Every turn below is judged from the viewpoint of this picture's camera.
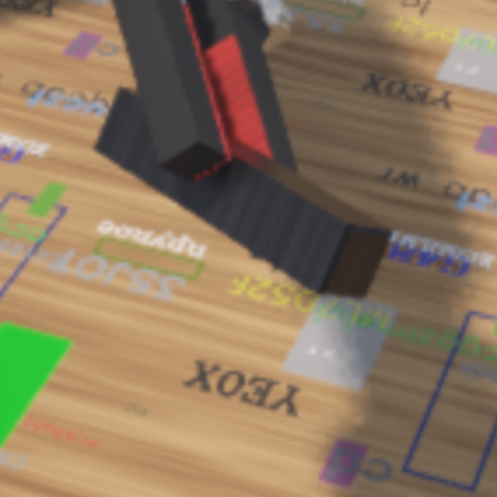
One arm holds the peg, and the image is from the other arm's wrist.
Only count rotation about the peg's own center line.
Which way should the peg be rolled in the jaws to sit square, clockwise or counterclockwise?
Clockwise
